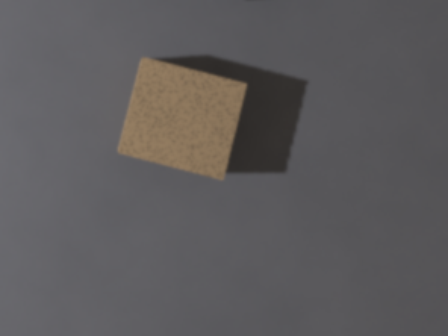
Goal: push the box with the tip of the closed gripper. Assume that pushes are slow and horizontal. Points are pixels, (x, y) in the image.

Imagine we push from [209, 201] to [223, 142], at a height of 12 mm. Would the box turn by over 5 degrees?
Yes.
